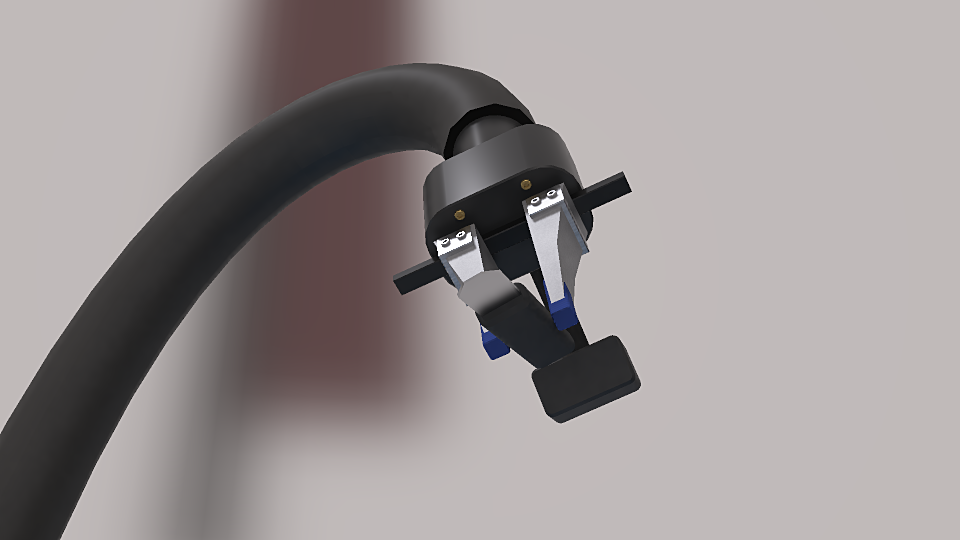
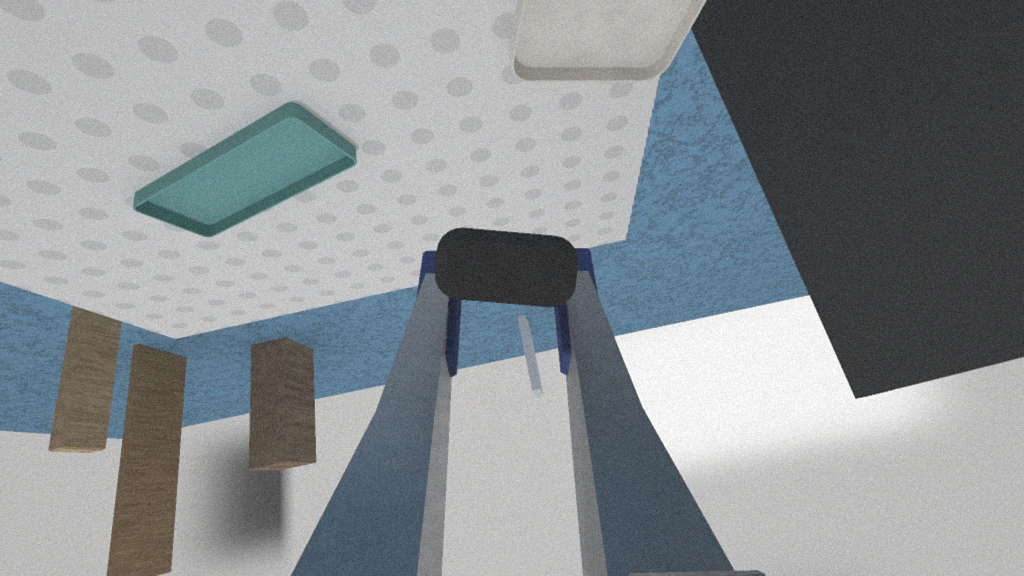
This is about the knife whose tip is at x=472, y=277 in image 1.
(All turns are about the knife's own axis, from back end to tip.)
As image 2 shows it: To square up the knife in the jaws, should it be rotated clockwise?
No
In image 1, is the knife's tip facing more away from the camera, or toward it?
Toward
